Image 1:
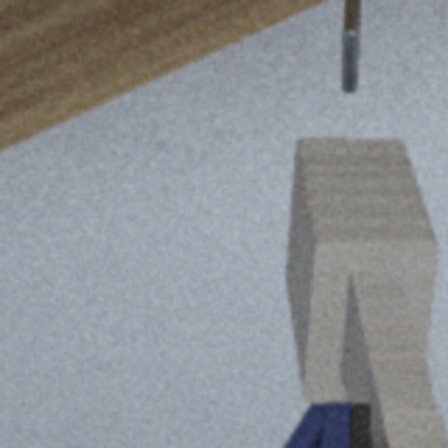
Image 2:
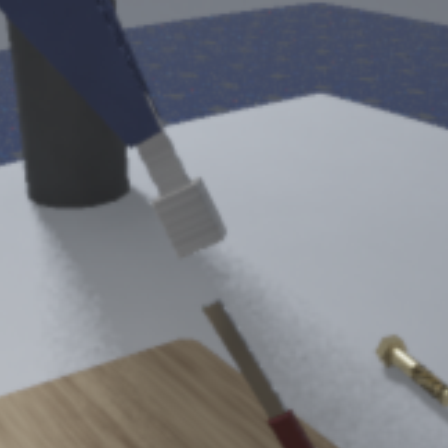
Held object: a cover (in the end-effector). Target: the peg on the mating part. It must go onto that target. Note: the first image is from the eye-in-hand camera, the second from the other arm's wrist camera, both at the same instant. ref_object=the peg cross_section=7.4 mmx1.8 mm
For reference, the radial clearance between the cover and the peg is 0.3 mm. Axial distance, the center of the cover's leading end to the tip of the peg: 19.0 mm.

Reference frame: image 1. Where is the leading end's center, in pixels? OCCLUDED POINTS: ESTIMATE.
(344, 210)
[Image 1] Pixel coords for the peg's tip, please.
(349, 63)
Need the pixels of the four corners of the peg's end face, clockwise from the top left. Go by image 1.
(346, 35), (354, 35), (353, 91), (345, 91)
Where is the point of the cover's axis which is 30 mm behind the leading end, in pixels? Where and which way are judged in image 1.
(386, 392)
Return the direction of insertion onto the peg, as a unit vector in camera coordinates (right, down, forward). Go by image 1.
[-0.04, -0.34, 0.94]
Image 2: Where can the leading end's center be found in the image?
(203, 245)
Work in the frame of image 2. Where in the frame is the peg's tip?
(210, 302)
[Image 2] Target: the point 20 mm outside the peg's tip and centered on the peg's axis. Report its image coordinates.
(179, 253)
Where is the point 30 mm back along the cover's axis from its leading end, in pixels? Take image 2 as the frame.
(162, 161)
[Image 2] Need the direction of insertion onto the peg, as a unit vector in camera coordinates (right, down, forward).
[0.53, 0.77, 0.34]
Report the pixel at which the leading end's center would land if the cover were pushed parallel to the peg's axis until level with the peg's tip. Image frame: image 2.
(232, 291)
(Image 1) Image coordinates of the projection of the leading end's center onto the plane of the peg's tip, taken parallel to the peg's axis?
(348, 135)
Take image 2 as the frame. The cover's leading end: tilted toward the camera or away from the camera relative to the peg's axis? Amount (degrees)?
toward, 7 deg
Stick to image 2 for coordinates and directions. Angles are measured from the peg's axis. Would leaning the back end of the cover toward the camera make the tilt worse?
No
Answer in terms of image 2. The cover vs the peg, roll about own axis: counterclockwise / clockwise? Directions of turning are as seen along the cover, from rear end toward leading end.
clockwise
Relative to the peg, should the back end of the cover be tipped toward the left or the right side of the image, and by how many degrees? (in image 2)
Toward the left side, 5 degrees
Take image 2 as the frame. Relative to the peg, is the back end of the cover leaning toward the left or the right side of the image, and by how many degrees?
Toward the right side, 5 degrees
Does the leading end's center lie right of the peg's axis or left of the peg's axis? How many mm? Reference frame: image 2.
right, 8.0 mm
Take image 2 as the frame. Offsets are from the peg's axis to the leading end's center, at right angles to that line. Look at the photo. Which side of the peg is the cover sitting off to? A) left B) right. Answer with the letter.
B
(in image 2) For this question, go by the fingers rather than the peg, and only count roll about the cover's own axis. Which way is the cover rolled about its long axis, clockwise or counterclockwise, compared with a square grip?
clockwise
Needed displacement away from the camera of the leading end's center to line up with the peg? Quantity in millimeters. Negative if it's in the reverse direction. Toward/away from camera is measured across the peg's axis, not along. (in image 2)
2.1
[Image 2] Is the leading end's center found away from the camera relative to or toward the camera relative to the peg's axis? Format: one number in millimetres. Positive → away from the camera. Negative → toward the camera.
-2.1
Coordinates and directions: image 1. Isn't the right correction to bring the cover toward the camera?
Yes
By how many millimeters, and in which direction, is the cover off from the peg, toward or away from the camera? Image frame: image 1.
8.3 mm away from the camera
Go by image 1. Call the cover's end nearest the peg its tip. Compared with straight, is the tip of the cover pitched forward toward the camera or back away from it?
The tip is pitched forward toward the camera.
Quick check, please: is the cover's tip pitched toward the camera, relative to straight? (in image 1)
Yes
